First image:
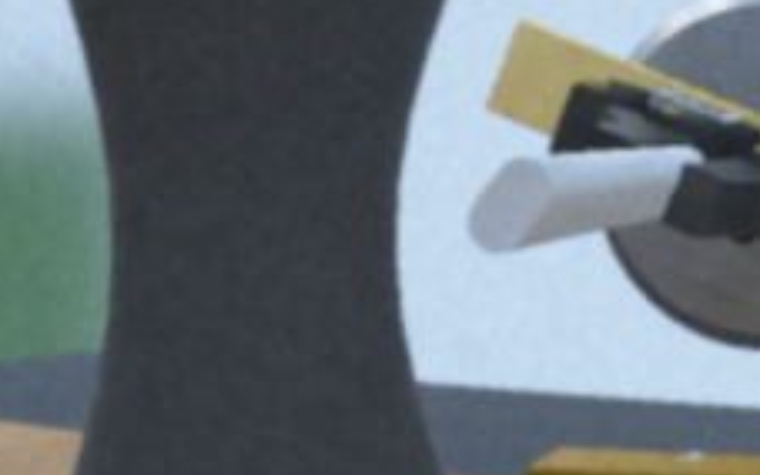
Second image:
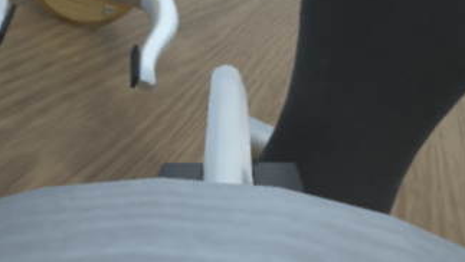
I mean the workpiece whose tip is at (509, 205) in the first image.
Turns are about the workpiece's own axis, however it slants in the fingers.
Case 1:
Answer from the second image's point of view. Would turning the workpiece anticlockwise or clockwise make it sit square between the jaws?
clockwise
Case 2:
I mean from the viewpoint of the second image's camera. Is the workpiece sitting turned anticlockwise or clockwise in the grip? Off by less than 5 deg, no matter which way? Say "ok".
anticlockwise
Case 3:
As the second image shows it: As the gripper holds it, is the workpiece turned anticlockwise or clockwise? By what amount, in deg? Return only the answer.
18 deg anticlockwise
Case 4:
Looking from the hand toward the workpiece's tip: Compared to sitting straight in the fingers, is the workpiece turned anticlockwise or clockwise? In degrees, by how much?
18 deg anticlockwise
